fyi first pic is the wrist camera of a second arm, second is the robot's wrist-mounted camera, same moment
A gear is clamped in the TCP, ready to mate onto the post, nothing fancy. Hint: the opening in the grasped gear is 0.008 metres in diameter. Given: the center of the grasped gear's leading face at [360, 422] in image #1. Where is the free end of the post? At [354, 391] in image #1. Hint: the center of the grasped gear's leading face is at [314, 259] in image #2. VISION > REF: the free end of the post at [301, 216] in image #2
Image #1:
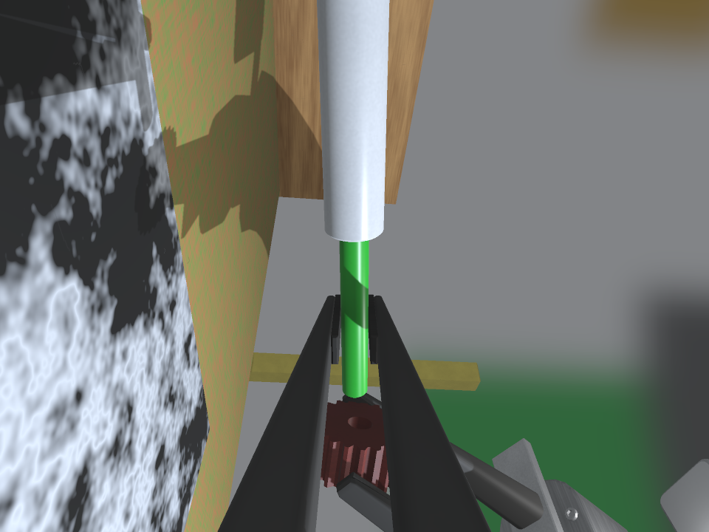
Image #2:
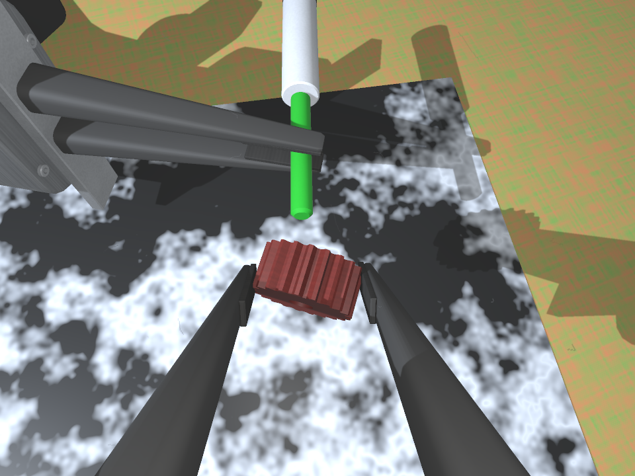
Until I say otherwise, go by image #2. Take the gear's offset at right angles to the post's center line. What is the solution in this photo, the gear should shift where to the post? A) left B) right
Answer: A
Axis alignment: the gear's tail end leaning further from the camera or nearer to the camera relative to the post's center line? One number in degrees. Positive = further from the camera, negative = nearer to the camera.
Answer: 8
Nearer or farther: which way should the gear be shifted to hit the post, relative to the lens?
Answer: Farther
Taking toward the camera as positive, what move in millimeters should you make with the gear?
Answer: -1.6 mm
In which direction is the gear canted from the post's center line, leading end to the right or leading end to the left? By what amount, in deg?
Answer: right, 18°
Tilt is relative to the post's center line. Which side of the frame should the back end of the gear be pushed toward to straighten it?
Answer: Right
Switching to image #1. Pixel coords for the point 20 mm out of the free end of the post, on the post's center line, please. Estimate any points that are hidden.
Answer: [355, 440]
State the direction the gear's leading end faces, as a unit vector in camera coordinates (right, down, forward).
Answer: [0.14, -0.98, -0.17]
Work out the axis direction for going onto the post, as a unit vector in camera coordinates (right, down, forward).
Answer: [0.00, -0.89, -0.46]
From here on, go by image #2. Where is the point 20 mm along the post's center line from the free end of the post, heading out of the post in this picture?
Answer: [302, 272]
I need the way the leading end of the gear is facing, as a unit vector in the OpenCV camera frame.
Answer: [0.28, -0.92, 0.29]
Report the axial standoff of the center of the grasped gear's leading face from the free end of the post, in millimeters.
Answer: 16.3 mm
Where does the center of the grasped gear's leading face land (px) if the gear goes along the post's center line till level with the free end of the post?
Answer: [313, 213]
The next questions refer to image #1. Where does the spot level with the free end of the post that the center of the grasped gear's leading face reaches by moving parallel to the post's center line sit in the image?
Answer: [360, 382]
